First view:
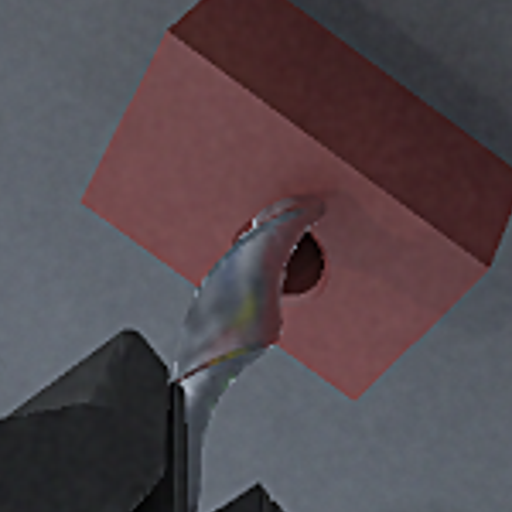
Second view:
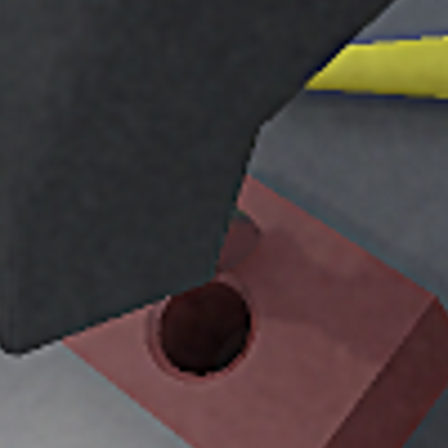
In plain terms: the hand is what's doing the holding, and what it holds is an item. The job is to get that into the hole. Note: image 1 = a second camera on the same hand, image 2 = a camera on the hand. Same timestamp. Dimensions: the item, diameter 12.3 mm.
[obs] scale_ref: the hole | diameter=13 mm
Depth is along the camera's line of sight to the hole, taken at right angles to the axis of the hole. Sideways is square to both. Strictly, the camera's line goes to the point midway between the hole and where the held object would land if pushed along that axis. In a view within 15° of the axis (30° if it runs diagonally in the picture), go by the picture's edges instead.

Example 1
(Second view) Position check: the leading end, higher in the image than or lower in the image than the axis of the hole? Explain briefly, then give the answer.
Leading end at (219, 252), hole at (200, 324)
Gap along the axis ≈ 2.0 mm
Pushed straight in, it lands at (224, 256)
Its miss has a component of 64.1 px up in the image
Scale that way ≈ 7.27 px/mm
Offset = 64.1 / 7.27 = 8.8 mm
So: higher
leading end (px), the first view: (289, 216)
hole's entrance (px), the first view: (279, 263)
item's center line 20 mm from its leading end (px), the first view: (242, 306)
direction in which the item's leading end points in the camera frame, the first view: [0.38, -0.72, 0.58]
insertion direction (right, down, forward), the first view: [0.42, -0.63, 0.65]
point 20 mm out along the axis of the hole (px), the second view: (141, 280)
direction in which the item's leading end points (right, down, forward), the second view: [0.39, 0.18, 0.90]
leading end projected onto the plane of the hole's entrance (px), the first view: (293, 209)
